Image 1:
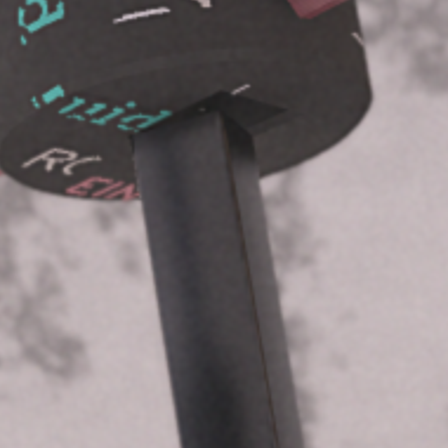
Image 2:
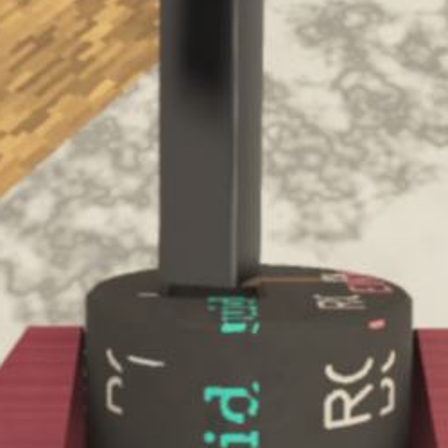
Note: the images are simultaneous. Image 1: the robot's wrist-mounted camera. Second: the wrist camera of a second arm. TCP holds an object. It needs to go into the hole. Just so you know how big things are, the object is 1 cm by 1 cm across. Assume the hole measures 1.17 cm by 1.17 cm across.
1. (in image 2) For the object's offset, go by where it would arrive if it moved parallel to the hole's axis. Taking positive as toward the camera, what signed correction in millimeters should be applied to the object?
-4 mm
